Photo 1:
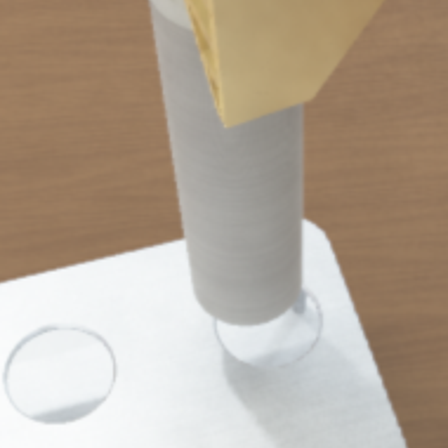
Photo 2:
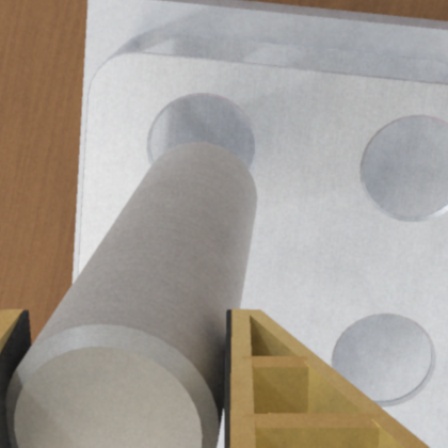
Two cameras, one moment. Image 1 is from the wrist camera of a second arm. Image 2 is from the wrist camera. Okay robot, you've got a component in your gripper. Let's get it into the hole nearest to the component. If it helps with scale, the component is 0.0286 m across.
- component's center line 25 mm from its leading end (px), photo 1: (243, 224)
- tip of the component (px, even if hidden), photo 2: (200, 195)
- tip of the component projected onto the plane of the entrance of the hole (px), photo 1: (248, 327)
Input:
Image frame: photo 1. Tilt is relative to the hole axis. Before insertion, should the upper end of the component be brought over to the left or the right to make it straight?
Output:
right
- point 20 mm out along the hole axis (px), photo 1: (268, 283)
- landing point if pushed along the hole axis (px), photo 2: (204, 169)
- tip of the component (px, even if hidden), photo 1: (247, 283)
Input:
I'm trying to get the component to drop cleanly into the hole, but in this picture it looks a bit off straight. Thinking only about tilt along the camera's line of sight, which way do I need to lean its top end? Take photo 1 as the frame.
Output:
Toward the camera
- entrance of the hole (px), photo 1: (268, 319)
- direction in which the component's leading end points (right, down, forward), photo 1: [0.01, 0.53, 0.85]
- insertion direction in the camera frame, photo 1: [-0.02, 0.47, 0.88]
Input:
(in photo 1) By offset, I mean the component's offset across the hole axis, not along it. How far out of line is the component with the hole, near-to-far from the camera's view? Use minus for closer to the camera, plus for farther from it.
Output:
-3 mm
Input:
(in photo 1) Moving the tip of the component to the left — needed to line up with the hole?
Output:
no
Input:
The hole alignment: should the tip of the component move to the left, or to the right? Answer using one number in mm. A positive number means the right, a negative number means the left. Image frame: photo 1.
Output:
6
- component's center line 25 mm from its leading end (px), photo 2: (186, 230)
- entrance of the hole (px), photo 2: (202, 148)
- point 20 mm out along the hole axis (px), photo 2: (199, 167)
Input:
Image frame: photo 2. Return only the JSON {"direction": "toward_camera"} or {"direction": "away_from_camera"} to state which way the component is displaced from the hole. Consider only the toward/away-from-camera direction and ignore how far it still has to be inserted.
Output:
{"direction": "away_from_camera"}
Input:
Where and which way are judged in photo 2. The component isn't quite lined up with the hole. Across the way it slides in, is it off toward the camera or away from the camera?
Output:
away
